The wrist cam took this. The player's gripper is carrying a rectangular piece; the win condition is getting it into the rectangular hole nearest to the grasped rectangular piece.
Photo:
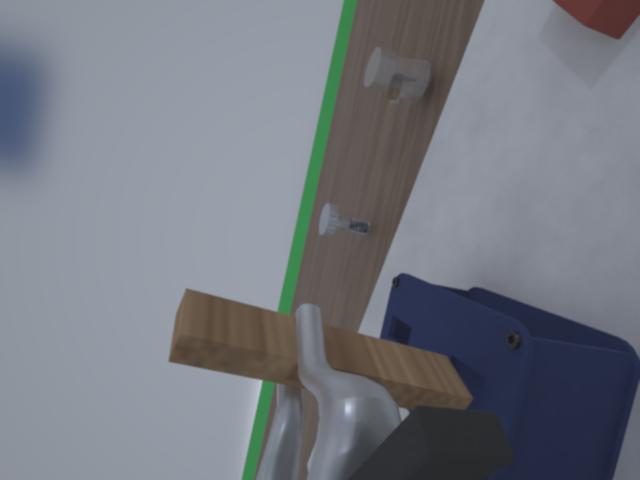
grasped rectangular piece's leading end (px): (451, 386)
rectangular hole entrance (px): (463, 380)
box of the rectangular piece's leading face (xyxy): [432, 355, 473, 418]
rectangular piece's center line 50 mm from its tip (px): (314, 354)
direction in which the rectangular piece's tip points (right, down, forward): [0.89, 0.30, 0.35]
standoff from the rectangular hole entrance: 9 mm
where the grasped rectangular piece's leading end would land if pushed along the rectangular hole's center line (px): (474, 388)
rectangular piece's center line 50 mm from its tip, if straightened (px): (304, 369)
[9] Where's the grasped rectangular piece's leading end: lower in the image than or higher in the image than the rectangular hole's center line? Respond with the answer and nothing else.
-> lower
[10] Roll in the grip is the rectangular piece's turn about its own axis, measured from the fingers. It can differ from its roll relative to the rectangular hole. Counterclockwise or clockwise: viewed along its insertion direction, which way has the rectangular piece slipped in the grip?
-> It has slipped counterclockwise in the grip.
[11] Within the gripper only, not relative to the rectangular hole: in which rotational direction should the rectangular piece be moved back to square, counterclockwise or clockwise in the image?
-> Clockwise
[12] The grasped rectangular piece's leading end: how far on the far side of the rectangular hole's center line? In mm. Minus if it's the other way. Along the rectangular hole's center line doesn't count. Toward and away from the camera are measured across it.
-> -6
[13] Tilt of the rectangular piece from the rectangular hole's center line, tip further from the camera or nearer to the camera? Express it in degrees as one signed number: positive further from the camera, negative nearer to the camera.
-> 7
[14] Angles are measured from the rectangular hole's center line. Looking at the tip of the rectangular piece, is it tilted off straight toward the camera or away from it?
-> Away
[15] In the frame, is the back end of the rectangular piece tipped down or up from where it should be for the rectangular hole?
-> up
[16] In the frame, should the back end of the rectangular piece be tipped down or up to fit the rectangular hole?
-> down
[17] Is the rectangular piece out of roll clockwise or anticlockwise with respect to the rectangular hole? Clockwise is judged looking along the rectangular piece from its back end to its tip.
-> clockwise
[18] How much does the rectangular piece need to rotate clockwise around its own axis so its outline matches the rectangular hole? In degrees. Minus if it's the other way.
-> -21
